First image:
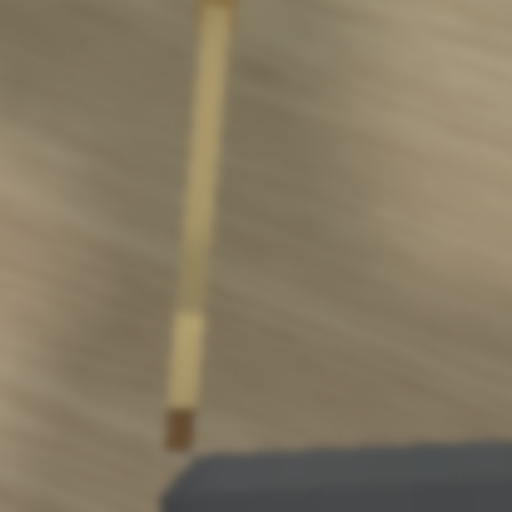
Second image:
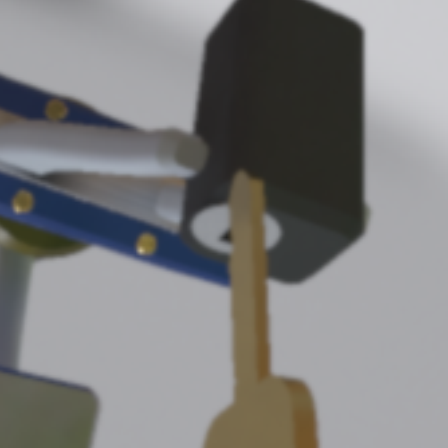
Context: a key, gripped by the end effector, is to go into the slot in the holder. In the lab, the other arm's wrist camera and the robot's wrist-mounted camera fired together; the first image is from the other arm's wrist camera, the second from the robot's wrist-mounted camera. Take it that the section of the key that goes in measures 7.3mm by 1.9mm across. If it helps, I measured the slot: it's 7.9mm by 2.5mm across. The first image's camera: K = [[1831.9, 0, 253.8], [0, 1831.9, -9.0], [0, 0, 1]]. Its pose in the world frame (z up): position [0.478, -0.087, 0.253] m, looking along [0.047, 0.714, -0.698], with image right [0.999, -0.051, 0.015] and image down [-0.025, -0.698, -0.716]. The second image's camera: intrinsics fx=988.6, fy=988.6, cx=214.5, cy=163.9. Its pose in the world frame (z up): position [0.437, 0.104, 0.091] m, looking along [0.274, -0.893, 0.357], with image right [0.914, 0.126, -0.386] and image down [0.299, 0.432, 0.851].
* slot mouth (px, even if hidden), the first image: (261, 454)
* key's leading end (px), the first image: (178, 452)
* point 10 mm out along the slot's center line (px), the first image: (254, 294)
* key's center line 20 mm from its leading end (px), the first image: (202, 171)
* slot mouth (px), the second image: (236, 230)
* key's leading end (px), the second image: (244, 174)
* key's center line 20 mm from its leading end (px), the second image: (248, 308)
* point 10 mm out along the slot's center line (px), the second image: (230, 288)
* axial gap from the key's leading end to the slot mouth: 1 mm
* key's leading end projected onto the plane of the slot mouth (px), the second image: (244, 170)
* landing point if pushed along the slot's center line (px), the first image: (178, 463)

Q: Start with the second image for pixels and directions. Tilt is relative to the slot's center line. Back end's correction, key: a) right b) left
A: b

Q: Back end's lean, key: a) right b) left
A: a

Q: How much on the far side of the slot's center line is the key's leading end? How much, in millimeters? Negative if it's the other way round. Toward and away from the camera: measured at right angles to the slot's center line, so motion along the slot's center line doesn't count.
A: -15

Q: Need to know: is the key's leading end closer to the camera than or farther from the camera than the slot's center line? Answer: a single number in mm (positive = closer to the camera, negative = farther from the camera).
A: 15

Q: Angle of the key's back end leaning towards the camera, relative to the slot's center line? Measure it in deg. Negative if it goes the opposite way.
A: -4

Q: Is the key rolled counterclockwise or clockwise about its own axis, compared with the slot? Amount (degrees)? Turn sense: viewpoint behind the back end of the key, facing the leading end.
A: 3 deg counterclockwise

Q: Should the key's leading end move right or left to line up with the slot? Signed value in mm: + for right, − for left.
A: 0

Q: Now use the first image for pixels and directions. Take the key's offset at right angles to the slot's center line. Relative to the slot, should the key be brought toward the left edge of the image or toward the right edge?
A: It should be brought toward the right edge.

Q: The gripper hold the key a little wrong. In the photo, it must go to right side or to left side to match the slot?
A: Right side
